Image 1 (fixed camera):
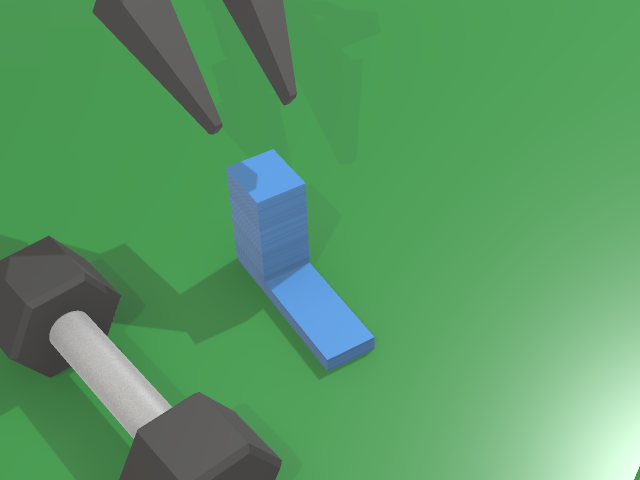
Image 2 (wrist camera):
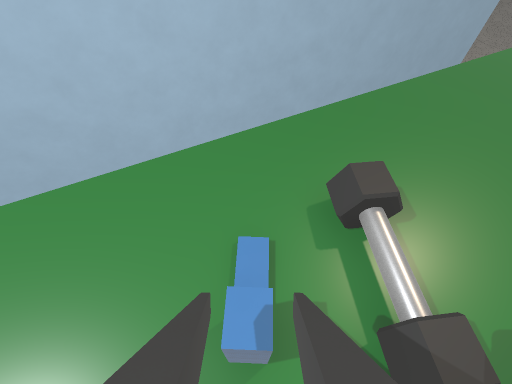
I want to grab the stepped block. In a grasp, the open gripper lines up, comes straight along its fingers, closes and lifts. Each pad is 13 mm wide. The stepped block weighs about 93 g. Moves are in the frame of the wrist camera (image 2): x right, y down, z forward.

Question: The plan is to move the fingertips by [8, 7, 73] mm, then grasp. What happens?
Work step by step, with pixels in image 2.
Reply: Open fingertips: [236, 274] and [291, 274]
Their height above the table: 50 mm
Way in: a finger hits the stepped block at [232, 318].
Answer: A finger hits the stepped block on the way in.

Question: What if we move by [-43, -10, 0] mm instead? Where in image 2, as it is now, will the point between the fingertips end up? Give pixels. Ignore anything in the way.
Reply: [166, 283]

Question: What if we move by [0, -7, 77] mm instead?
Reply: [253, 255]
